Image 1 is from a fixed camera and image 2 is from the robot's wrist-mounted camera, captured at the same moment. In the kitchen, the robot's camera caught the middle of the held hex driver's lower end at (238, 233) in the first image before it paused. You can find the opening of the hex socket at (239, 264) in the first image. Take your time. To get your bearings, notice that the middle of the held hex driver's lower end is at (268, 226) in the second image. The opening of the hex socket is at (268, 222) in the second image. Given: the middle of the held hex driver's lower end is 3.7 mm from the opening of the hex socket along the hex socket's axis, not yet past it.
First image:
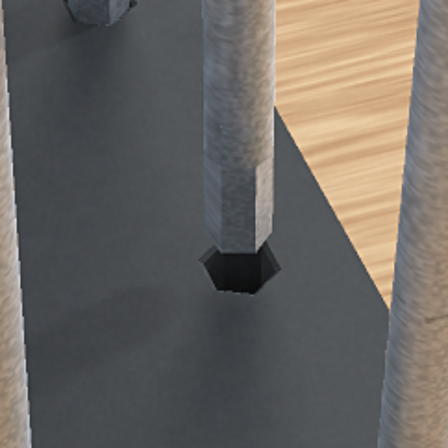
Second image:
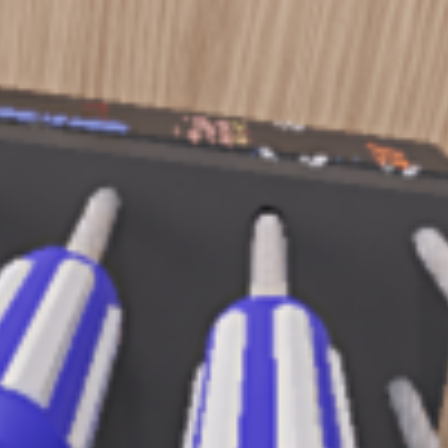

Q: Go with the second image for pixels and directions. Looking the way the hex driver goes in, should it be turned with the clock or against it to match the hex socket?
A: With it
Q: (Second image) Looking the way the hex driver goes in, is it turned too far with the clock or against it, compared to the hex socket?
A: Against it
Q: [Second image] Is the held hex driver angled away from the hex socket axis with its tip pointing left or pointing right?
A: Right
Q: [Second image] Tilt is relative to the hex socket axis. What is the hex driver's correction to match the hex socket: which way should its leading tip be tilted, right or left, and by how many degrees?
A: Left, 2 degrees
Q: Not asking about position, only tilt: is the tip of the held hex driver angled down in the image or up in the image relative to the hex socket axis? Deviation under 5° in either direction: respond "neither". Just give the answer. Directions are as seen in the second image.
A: neither
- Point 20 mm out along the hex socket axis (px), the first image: (244, 90)
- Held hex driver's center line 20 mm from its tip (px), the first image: (238, 47)
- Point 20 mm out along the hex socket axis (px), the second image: (272, 244)
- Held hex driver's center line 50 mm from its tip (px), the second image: (268, 290)
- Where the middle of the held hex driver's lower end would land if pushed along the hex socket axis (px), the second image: (268, 223)
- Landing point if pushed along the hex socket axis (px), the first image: (237, 264)
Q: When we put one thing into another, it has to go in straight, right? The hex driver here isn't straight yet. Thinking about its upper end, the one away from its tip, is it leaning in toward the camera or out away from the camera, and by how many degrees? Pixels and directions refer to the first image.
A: Out away from the camera, 2 degrees.
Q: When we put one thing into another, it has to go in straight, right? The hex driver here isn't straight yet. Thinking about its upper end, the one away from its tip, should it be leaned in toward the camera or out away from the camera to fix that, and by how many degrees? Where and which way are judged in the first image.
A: In toward the camera, 2 degrees.
